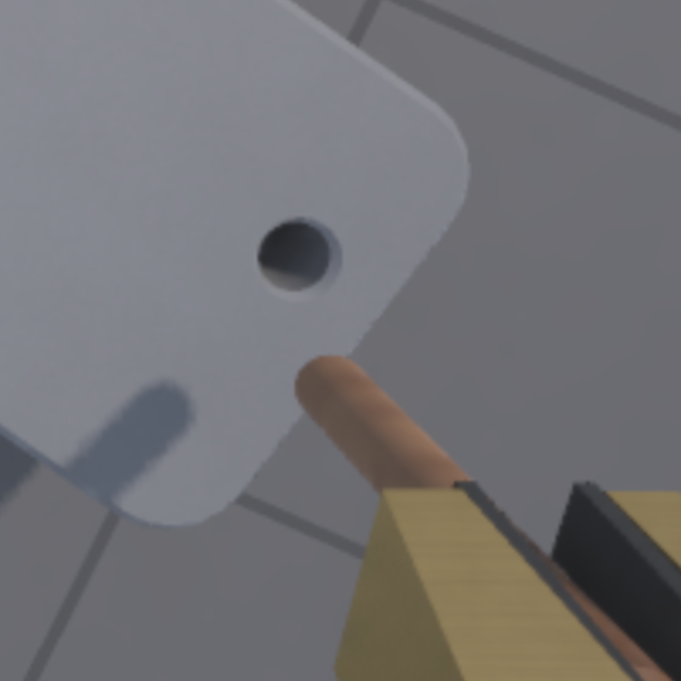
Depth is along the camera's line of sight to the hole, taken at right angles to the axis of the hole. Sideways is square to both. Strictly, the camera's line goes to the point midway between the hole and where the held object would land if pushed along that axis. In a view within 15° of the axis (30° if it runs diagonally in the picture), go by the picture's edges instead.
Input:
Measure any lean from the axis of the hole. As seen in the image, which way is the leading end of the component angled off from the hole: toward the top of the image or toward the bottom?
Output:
top

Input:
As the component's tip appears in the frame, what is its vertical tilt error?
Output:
Tip tilted up

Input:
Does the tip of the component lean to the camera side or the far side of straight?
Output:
It leans to the far side, by 3°.

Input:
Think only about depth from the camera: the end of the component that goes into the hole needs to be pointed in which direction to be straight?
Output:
Toward the camera

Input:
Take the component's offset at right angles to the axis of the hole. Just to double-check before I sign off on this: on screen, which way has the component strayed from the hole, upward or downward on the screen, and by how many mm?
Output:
Downward, 6 mm
